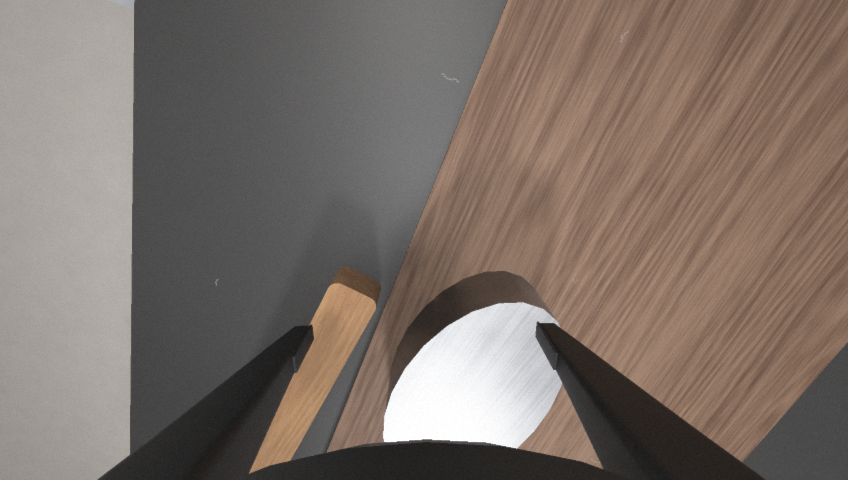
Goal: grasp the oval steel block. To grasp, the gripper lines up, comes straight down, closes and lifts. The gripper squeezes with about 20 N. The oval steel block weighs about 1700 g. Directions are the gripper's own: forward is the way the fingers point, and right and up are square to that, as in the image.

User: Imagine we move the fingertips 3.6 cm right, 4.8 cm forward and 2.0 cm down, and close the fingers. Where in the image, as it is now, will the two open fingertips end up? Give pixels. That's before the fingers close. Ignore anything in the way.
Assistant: [419, 312] and [575, 310]

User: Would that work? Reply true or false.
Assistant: false
